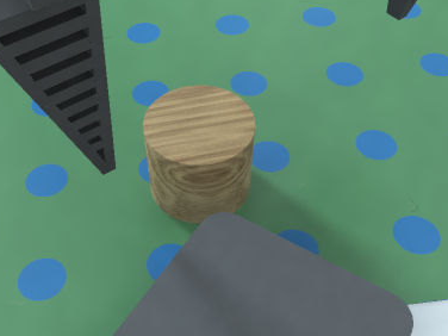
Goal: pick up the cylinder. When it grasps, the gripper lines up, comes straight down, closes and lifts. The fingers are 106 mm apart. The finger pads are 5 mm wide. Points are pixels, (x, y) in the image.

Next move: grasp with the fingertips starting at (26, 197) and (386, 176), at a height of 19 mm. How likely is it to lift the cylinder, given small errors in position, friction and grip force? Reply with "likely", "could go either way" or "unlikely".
unlikely
